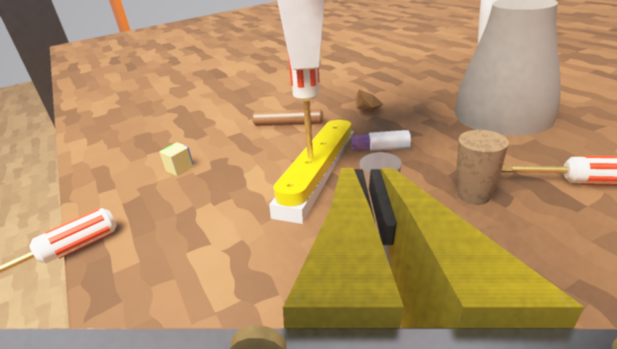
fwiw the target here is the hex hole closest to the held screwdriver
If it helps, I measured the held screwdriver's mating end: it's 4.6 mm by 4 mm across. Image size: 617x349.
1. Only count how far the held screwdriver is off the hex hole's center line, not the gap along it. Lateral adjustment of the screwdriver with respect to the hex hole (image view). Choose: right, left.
Left
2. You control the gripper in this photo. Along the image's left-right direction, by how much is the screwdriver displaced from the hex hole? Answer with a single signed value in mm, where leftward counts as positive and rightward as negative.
-1.9 mm
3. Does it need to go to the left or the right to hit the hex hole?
left
